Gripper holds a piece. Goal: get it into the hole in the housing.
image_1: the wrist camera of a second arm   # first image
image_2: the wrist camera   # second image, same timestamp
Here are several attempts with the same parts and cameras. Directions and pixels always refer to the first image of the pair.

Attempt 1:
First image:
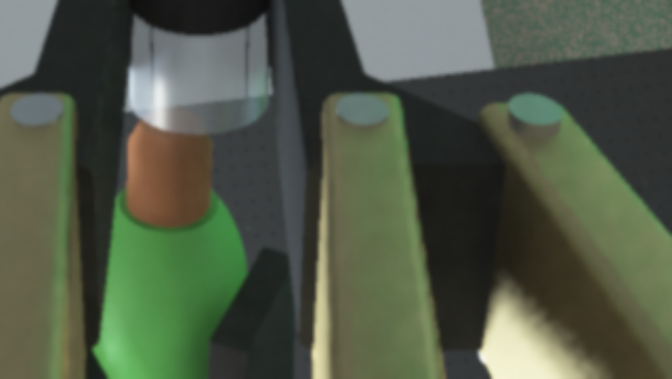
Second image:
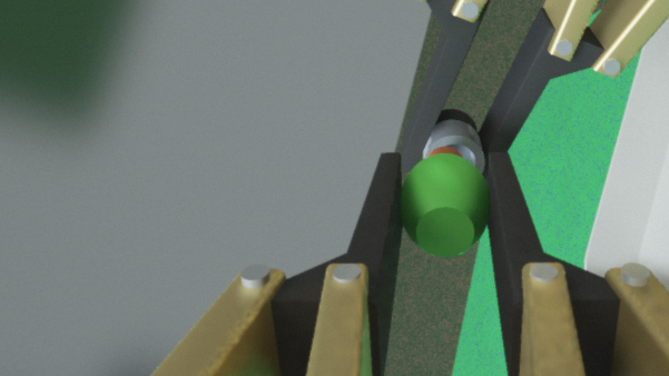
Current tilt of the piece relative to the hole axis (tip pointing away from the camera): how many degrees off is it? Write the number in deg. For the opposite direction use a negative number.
-1
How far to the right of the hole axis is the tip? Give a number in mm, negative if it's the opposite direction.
-3.8

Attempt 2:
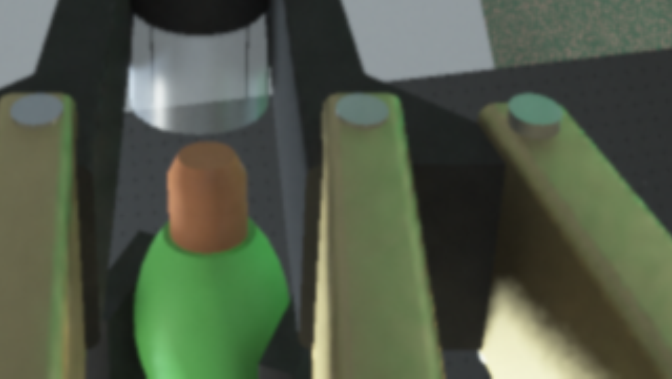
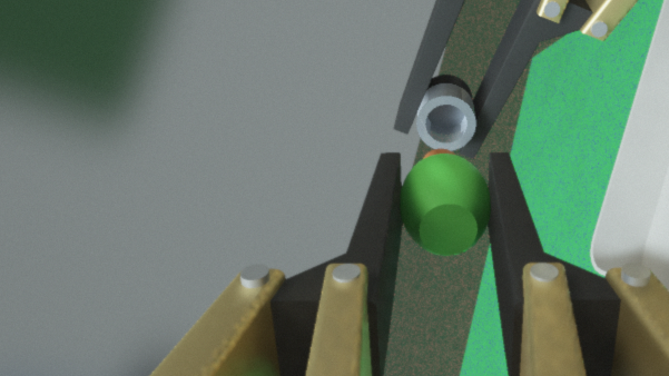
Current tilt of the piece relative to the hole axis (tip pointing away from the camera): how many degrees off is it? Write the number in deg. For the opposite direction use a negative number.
3
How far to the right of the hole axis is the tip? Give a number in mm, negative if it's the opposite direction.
1.0

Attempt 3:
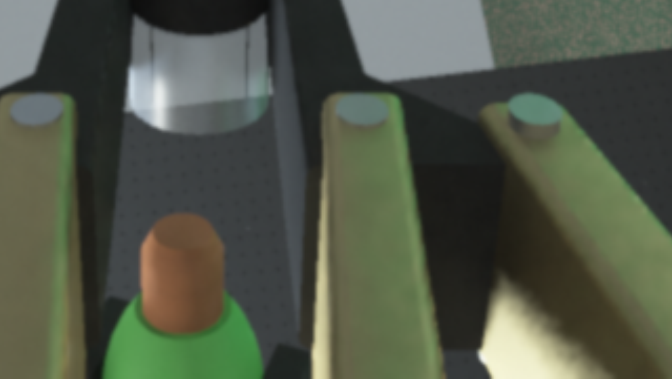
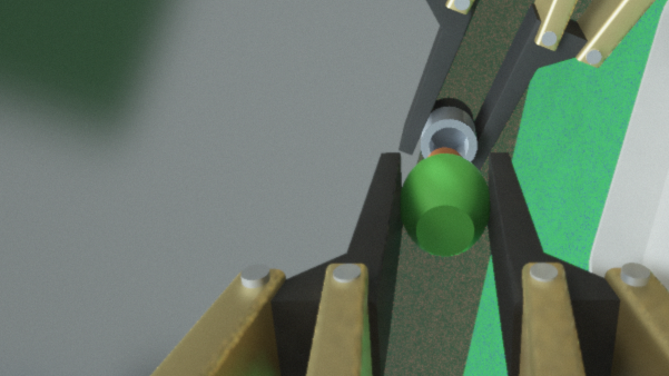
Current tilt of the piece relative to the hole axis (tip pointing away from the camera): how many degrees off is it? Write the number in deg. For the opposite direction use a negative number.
0
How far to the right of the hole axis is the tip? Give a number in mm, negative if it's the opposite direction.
-2.3

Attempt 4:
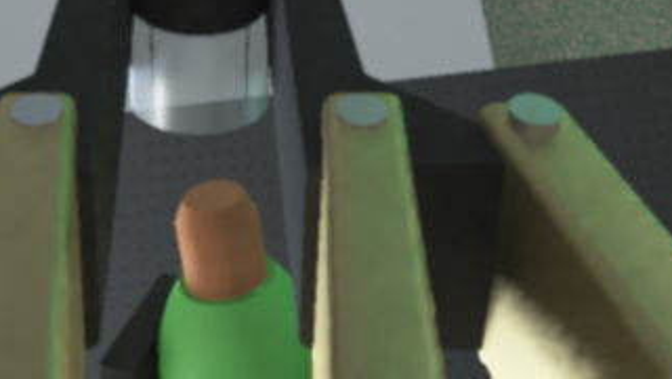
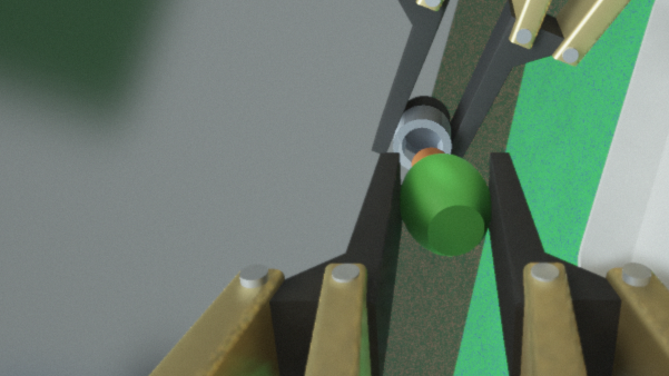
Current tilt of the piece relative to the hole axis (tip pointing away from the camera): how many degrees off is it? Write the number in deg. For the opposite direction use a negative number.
5
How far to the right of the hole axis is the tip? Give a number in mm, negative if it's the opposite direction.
1.8

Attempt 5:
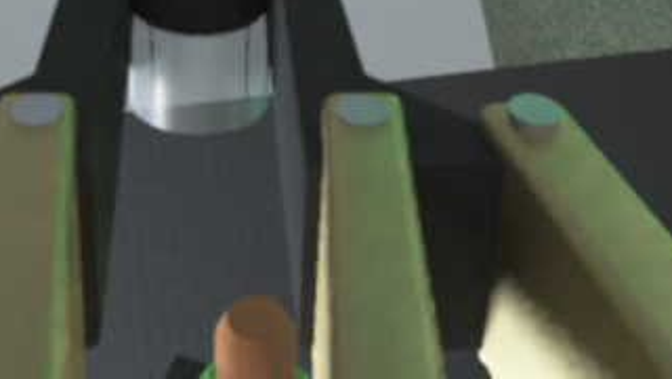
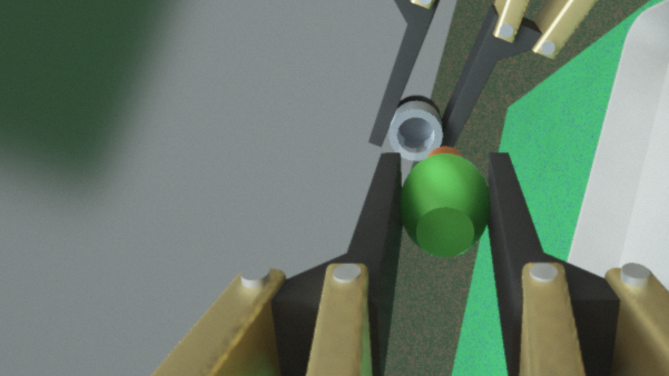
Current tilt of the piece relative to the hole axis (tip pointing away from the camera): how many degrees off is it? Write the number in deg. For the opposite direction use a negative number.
-6
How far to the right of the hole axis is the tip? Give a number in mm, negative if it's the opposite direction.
7.9
